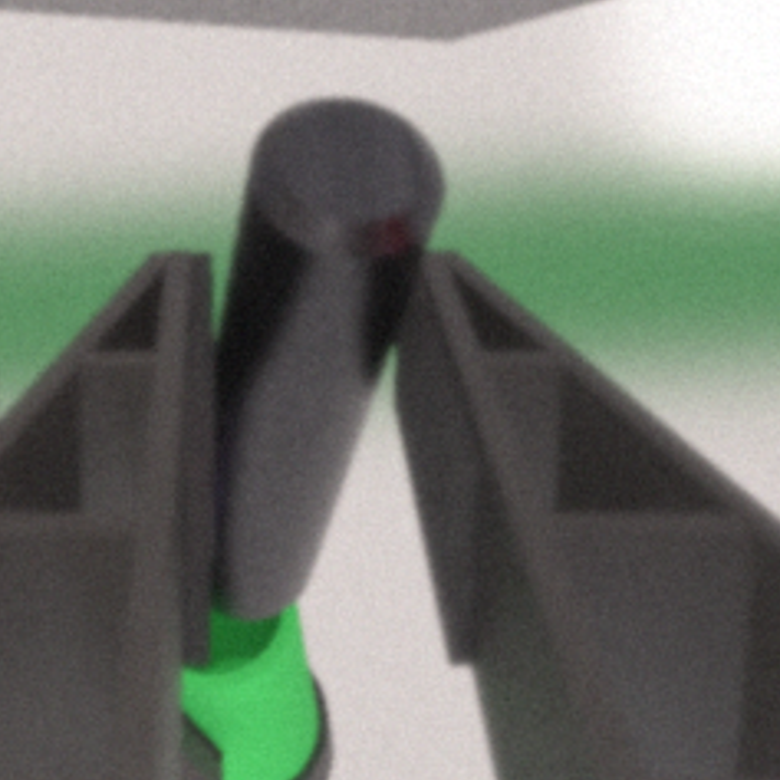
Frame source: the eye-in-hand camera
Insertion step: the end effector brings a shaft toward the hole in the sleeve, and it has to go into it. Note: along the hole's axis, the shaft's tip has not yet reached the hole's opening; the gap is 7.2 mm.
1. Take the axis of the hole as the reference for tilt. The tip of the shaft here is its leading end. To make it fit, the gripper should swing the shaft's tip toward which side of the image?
Right

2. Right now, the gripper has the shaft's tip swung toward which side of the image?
Left

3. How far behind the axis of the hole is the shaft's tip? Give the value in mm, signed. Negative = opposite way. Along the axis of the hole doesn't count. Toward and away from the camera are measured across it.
1.3

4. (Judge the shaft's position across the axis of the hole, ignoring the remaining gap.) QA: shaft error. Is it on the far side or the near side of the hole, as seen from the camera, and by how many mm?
Far side, 1.3 mm

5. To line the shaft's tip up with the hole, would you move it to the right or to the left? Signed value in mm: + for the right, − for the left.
-4.5

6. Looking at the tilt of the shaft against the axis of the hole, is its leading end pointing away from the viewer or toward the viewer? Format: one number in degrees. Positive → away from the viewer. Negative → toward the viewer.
5

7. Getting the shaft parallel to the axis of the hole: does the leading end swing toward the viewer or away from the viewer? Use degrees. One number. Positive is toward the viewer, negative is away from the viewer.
5

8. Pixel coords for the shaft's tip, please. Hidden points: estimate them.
(243, 557)

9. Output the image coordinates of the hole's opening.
(214, 606)

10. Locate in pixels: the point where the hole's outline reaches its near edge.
(229, 672)

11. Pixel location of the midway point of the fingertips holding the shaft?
(303, 329)

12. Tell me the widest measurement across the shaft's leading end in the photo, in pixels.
105

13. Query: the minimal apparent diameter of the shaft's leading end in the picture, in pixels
98

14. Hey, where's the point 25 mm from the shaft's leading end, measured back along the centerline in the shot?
(270, 457)

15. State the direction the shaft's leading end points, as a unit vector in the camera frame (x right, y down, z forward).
[-0.10, 0.64, 0.76]

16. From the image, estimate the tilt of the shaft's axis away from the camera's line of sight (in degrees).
24

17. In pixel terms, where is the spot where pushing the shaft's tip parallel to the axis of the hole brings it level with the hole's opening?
(249, 585)

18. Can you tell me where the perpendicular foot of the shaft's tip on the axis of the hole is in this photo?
(207, 578)

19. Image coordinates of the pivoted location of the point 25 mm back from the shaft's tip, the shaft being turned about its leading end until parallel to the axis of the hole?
(219, 449)
